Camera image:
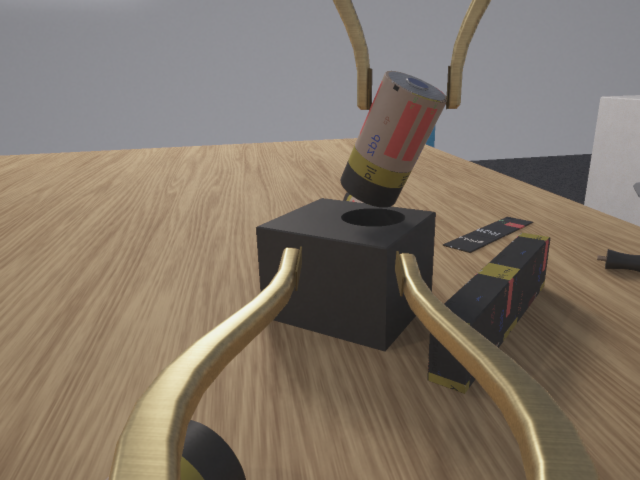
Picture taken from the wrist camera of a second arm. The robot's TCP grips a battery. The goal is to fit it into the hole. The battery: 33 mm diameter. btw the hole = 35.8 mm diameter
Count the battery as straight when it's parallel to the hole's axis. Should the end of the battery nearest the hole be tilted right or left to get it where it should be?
right
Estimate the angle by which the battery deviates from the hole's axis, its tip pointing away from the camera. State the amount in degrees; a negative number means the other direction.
14
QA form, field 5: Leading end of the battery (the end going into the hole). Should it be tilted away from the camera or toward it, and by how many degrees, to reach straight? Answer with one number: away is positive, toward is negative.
-14°
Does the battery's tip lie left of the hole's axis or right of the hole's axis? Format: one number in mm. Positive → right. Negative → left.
-2.8
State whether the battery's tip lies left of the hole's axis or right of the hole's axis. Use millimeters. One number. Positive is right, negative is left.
-2.8
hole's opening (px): (372, 216)
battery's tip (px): (368, 190)
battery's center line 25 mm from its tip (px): (386, 150)
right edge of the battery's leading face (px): (395, 200)
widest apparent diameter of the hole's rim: 64 px
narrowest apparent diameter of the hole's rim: 18 px
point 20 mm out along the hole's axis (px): (373, 181)
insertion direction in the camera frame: [0.03, 0.94, 0.33]
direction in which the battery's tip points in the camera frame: [-0.33, 0.77, 0.54]
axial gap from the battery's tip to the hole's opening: 15.4 mm
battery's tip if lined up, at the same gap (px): (373, 189)
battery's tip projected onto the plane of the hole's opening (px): (367, 217)
